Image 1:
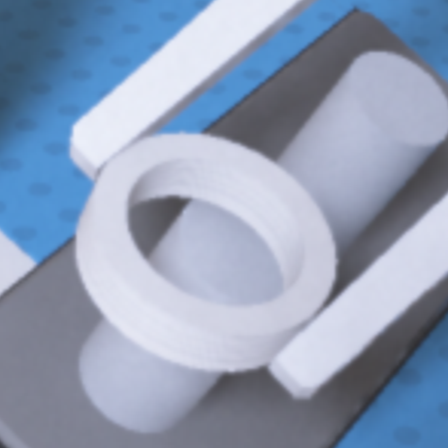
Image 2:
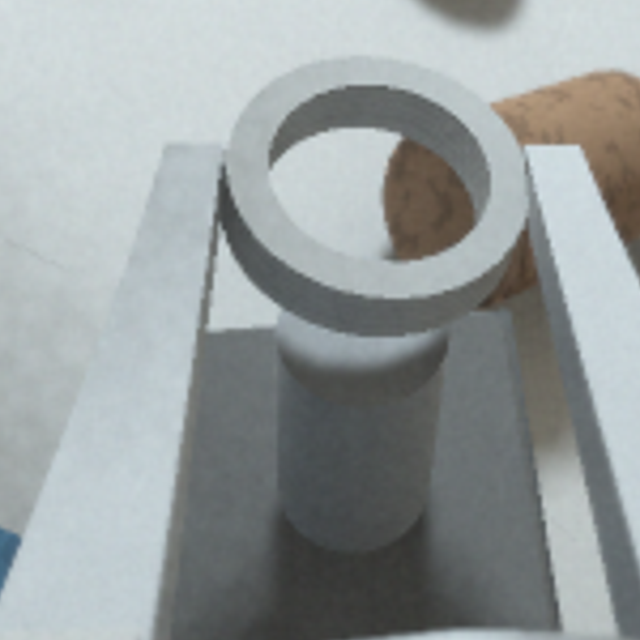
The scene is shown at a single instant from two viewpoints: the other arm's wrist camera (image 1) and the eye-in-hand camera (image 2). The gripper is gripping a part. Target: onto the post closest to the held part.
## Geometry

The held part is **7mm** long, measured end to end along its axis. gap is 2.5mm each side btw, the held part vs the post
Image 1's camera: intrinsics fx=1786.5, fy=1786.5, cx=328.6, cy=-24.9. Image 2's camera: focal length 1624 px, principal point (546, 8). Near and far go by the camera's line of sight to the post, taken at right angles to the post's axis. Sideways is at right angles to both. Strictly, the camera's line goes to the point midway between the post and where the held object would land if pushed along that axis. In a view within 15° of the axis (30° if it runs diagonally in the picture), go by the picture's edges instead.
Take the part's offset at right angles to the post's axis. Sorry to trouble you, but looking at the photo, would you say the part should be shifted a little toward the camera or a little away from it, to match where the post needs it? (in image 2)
toward

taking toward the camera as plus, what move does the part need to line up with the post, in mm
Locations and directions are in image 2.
+11.1 mm

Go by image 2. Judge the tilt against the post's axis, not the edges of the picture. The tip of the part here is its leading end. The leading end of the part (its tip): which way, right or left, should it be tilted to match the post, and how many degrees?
Right, 7°

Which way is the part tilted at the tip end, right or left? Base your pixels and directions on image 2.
Left

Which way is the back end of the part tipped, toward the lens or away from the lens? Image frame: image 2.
Away from the lens

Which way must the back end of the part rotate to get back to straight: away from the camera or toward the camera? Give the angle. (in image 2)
Toward the camera, 2°

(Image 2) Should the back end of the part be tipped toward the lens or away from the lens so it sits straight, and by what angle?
Toward the lens, 2°
